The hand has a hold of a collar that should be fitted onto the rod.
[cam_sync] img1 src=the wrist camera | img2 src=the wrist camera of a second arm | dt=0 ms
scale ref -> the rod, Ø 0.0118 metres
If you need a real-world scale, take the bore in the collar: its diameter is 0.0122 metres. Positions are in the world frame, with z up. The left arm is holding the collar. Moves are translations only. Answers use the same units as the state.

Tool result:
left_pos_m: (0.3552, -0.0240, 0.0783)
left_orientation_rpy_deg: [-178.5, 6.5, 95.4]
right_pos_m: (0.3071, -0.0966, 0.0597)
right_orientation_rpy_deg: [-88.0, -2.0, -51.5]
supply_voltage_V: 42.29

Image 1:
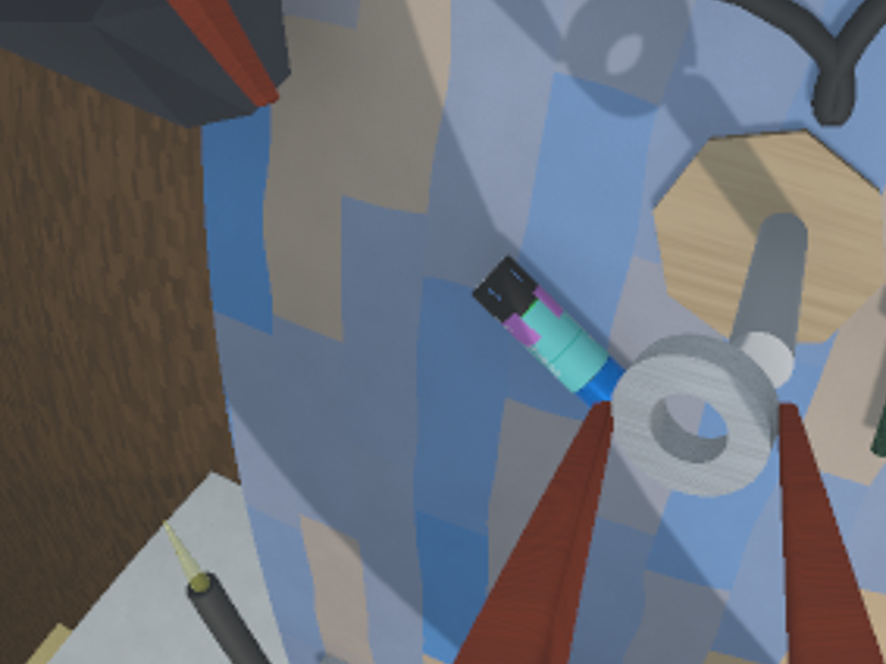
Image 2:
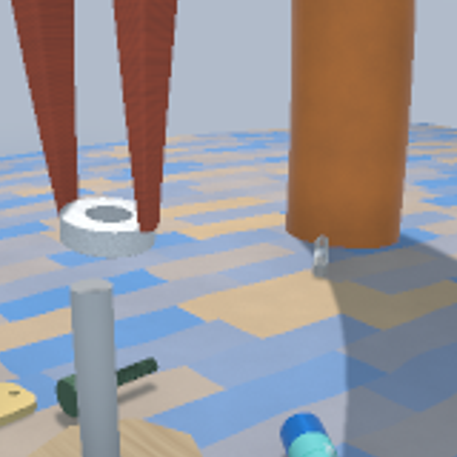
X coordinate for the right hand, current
0.3071
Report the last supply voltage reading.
42.29 V
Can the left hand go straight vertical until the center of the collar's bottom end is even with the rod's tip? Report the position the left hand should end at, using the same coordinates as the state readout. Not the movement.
(0.3552, -0.0240, 0.0638)
